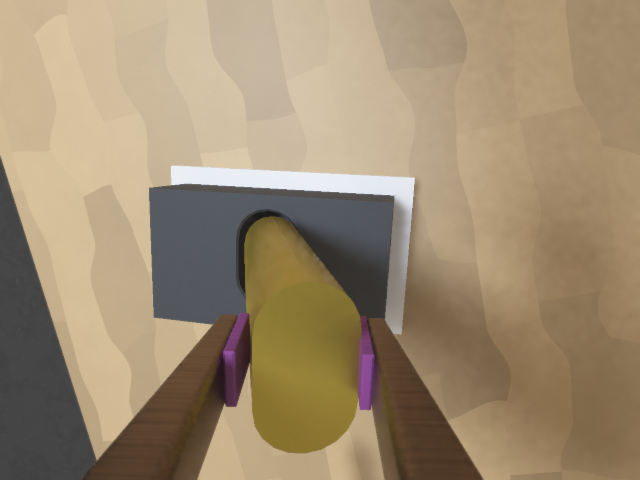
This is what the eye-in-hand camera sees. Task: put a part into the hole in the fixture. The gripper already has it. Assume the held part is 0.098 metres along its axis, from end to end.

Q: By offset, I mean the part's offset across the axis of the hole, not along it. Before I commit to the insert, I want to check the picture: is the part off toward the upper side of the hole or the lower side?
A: It's off toward the upper side in the picture.
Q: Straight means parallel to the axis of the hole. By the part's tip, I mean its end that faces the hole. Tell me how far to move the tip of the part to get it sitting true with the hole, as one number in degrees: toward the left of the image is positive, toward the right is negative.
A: -22°
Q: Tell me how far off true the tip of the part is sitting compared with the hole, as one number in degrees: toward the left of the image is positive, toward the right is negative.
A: 22°
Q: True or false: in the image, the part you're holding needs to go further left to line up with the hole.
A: True
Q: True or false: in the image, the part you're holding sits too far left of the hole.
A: False
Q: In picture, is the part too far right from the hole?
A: Yes
